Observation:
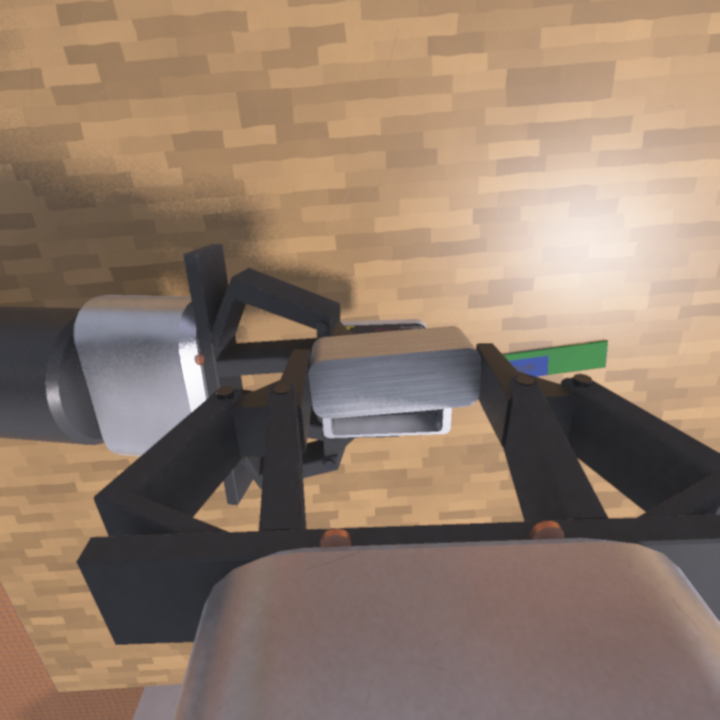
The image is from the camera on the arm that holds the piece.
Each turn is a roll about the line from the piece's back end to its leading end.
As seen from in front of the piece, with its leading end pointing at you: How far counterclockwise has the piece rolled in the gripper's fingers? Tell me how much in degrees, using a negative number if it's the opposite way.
-3
